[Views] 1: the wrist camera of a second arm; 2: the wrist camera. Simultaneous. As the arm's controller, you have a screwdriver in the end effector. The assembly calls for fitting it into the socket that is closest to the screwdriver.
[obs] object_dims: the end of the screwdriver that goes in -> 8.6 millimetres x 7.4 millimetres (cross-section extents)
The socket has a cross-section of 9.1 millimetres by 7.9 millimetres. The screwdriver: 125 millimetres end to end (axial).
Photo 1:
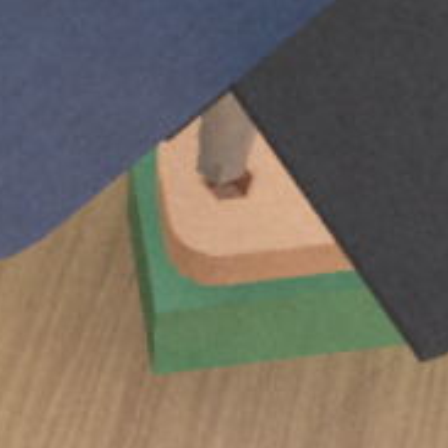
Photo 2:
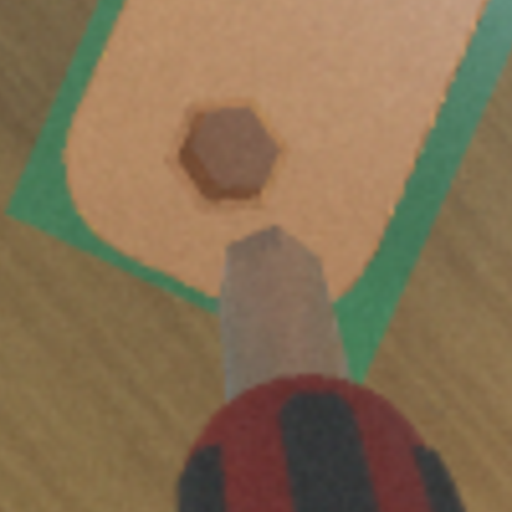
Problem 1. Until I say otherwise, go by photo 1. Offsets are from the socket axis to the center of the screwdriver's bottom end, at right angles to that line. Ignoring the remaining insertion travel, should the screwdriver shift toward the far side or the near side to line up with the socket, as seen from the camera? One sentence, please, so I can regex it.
It should shift toward the far side.

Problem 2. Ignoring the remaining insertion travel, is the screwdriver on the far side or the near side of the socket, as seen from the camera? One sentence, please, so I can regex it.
It is on the near side.

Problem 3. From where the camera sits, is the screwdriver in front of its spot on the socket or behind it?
in front

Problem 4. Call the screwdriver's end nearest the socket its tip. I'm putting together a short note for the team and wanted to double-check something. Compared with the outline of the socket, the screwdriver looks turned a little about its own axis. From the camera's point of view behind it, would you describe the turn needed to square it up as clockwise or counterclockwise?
Clockwise

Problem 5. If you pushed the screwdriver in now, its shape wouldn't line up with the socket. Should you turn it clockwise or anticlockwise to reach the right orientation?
Turn it clockwise.

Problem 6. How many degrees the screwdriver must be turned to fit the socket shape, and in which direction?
16° clockwise

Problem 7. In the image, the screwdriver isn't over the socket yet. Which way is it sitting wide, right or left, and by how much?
Left, 1.7 mm

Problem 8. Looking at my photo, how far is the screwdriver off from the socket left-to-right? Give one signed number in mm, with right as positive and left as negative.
-1.7 mm

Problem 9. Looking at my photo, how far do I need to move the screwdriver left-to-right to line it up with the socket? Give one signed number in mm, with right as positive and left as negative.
+1.7 mm

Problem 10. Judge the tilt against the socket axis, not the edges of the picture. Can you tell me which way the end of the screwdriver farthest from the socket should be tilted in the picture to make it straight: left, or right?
Left

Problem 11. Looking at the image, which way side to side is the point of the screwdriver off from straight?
Left

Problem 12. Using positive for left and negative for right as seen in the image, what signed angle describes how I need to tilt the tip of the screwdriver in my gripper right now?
-3°

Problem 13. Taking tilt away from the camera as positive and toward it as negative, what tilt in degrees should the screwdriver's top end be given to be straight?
+9°

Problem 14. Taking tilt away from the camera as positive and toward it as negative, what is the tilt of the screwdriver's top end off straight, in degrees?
-9°
